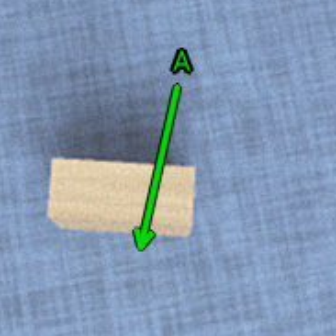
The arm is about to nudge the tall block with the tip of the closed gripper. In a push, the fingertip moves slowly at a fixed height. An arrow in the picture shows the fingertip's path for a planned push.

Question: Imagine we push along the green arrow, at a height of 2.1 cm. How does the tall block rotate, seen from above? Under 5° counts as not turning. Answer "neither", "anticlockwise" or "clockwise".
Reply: clockwise
